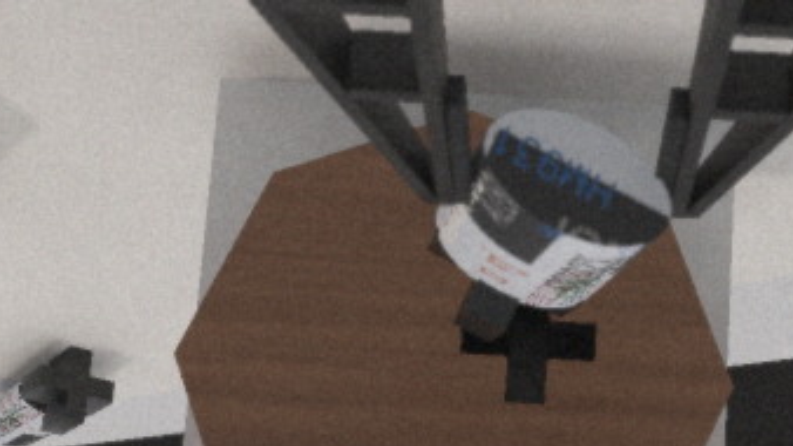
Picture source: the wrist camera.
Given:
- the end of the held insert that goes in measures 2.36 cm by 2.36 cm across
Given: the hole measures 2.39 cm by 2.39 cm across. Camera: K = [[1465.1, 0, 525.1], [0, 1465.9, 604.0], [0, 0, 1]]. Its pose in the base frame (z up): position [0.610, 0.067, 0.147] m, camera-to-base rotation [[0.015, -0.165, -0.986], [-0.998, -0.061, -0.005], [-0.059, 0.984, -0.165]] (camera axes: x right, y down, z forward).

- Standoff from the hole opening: 26.8 mm
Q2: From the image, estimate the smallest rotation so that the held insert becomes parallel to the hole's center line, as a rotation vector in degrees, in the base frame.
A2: [0, 15, 8]
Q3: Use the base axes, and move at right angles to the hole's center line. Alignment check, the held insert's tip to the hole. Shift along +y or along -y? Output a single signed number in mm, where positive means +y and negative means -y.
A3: -4.8
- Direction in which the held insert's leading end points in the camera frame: [-0.13, -0.10, 0.99]
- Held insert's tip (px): (502, 266)
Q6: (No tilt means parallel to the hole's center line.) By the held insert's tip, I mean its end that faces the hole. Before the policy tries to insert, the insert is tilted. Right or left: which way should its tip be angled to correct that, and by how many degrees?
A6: Right, 7 degrees
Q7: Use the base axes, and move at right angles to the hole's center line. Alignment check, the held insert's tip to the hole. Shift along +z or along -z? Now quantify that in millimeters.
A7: 2.1 mm +z
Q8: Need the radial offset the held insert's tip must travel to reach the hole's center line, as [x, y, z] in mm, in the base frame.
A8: [0.0, -4.8, 2.1]
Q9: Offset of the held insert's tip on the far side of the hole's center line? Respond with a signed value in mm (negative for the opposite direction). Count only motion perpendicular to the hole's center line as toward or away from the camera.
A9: 2.2
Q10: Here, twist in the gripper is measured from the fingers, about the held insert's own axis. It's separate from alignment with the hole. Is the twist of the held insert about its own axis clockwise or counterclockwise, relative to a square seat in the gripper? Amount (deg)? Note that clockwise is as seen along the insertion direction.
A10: 22° clockwise
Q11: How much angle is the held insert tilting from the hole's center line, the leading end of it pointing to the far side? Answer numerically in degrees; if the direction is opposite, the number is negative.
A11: 15
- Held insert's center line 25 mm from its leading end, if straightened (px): (502, 197)
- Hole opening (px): (528, 338)
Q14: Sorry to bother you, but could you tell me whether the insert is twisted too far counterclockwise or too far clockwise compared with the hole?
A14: Clockwise
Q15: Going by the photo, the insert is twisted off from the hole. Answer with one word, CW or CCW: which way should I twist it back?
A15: CCW
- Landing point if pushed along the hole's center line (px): (502, 325)
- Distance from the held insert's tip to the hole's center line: 5.2 mm
